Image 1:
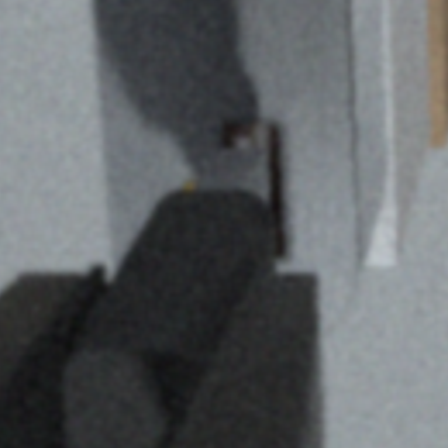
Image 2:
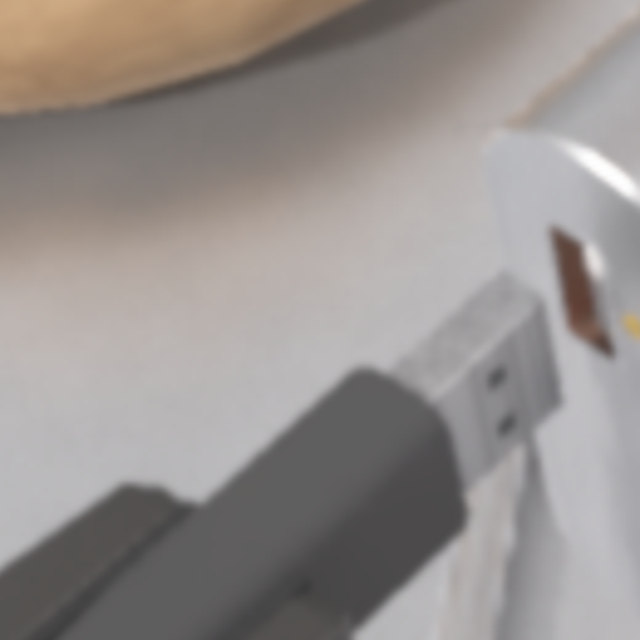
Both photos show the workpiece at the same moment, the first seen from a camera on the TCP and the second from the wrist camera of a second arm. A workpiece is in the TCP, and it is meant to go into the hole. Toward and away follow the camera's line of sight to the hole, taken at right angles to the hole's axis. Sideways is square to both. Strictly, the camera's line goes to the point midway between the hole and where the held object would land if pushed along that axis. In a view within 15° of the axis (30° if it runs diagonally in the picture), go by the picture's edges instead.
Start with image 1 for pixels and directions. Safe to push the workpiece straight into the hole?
Yes. It's lined up and straight, so guide it straight in.
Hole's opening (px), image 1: [254, 192]
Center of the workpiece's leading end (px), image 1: [244, 214]
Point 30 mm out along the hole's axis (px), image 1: [184, 337]
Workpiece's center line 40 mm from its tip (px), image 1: [138, 435]
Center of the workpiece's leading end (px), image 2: [534, 336]
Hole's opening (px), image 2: [582, 292]
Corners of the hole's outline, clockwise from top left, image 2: [547, 220], [598, 250], [617, 363], [568, 332]
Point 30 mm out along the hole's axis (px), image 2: [282, 566]
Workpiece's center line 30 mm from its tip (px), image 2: [227, 616]
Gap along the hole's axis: 5.1 mm
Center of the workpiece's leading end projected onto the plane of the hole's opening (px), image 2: [582, 291]
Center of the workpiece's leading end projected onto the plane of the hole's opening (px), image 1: [254, 192]
